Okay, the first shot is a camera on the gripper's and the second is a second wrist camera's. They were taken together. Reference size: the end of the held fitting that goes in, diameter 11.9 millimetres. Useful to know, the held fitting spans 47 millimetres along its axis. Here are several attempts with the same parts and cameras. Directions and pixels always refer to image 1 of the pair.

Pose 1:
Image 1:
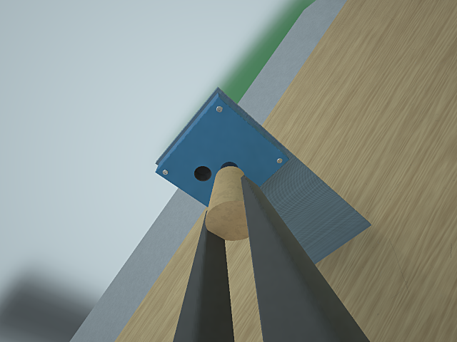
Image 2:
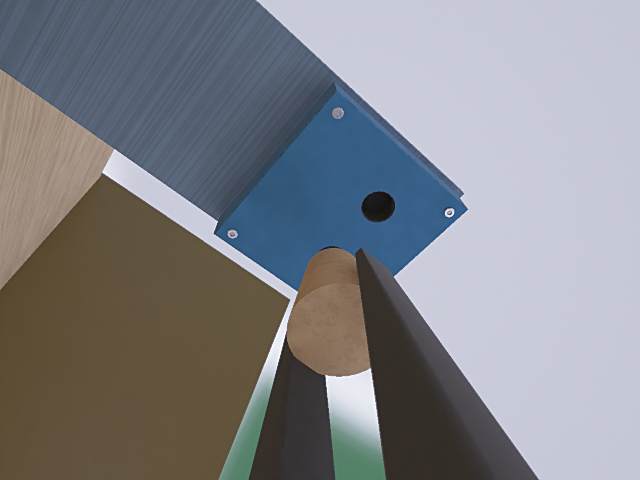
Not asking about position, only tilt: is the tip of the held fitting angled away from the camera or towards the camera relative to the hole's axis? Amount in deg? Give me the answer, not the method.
Towards, 7°
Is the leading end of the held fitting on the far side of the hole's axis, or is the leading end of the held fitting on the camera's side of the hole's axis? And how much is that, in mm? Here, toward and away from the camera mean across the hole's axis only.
Camera's side, 13 mm
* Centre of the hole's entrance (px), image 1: (202, 173)
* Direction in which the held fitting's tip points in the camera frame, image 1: [-0.03, -0.58, 0.82]
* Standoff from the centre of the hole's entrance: 17 mm

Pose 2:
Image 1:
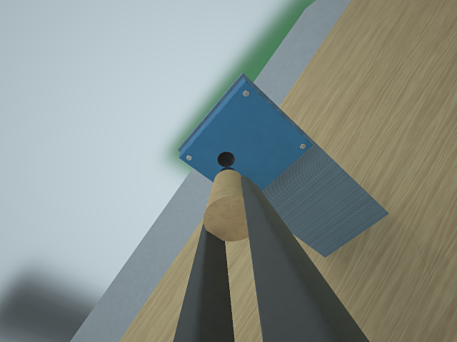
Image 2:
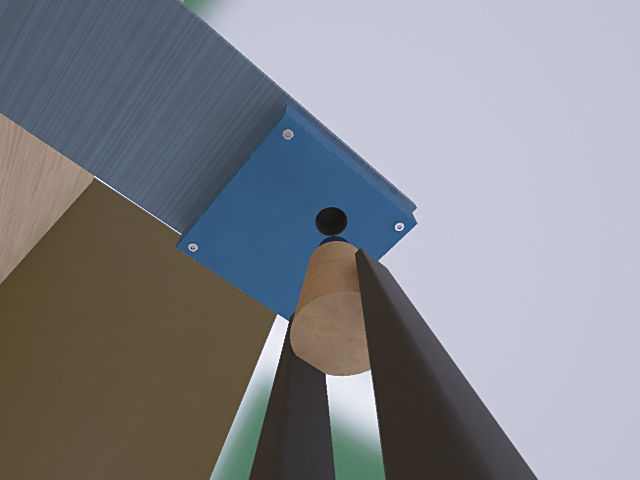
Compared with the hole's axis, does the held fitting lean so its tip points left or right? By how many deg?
0°
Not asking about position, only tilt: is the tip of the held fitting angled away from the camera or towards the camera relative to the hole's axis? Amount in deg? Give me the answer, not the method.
0°
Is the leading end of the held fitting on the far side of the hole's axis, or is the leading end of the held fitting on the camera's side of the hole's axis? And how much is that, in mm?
0 mm
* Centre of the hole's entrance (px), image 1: (226, 159)
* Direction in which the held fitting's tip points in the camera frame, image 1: [-0.03, -0.48, 0.88]
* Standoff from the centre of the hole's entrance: 23 mm

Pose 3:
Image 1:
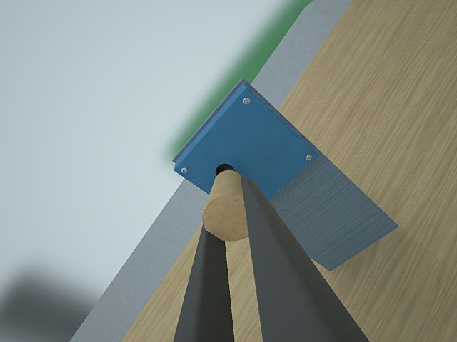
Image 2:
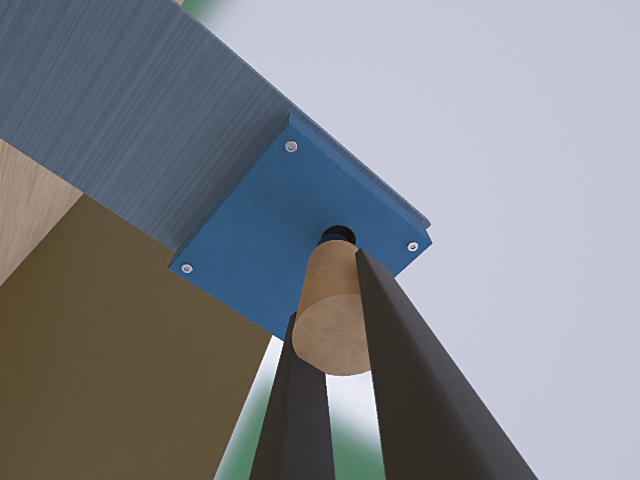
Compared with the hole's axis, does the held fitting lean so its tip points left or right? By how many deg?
Right, 1°
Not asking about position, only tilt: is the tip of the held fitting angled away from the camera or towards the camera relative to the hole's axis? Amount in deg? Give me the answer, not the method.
Away, 2°
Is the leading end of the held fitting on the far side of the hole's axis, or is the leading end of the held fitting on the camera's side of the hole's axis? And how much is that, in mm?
0 mm
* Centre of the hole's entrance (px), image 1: (224, 171)
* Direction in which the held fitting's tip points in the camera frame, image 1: [-0.01, -0.45, 0.89]
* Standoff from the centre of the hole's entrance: 5 mm
